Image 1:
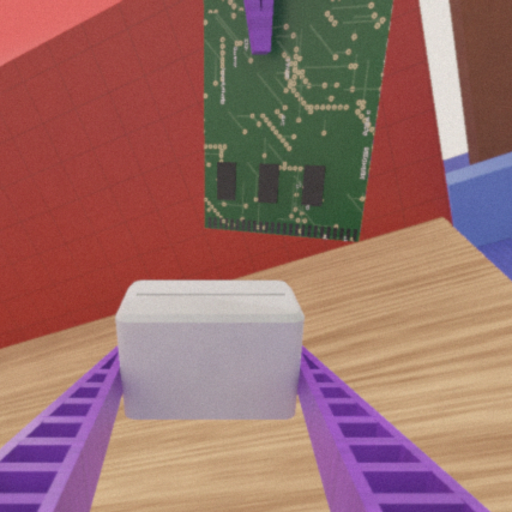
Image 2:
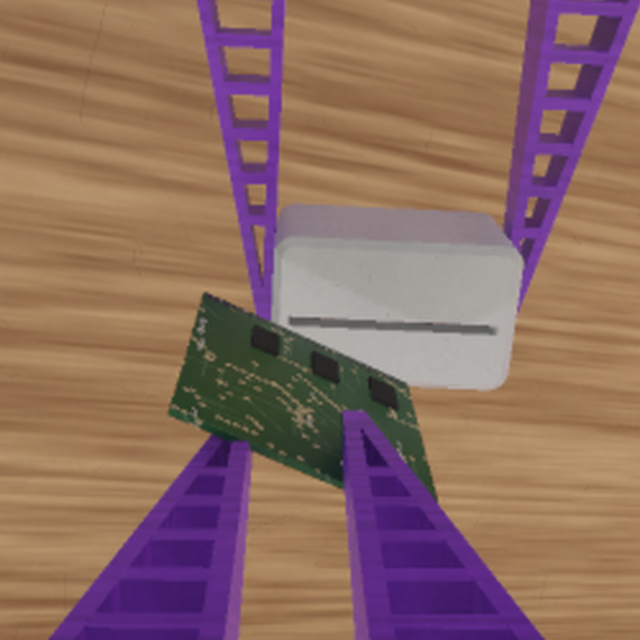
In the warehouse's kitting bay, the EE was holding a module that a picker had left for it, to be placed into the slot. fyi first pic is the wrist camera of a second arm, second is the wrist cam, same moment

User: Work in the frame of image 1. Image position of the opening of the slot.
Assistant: (211, 293)
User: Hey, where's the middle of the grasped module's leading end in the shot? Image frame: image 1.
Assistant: (277, 234)
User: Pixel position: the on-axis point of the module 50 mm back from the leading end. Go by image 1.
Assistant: (289, 54)
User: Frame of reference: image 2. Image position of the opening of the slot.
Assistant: (392, 326)
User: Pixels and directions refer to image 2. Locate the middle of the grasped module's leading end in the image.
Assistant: (306, 340)
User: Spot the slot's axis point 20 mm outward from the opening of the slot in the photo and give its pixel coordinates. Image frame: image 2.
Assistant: (399, 354)
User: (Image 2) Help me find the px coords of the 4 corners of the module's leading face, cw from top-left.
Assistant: (207, 291), (405, 381), (401, 387), (204, 298)
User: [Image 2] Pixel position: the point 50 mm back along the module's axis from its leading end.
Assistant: (308, 432)
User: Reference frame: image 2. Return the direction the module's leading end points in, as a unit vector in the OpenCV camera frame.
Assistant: [0.01, -0.41, 0.91]
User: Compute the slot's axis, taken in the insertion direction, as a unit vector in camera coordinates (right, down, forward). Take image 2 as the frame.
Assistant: [0.01, -0.41, 0.91]
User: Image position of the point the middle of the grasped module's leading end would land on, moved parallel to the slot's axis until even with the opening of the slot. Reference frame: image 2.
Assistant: (305, 311)
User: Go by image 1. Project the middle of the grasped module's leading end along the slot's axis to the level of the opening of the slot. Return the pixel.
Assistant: (273, 296)
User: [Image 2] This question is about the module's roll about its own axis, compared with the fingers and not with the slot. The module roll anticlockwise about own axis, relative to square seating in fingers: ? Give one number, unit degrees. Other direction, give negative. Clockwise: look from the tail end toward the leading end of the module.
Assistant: -25
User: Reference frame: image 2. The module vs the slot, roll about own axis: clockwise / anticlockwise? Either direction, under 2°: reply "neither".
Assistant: clockwise
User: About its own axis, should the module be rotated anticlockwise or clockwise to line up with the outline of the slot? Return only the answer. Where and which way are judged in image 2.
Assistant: anticlockwise
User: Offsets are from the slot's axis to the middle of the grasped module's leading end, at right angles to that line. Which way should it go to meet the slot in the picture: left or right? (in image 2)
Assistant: Right
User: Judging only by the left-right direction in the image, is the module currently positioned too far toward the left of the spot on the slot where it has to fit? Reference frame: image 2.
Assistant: Yes
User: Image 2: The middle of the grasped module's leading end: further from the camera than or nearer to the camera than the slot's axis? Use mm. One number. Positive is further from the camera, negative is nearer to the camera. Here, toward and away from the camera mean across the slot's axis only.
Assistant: -7.2
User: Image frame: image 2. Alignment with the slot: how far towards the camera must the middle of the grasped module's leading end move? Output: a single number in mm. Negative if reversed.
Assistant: -7.2
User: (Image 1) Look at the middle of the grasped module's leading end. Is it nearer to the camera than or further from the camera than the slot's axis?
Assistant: nearer
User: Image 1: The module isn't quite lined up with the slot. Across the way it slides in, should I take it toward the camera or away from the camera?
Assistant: away
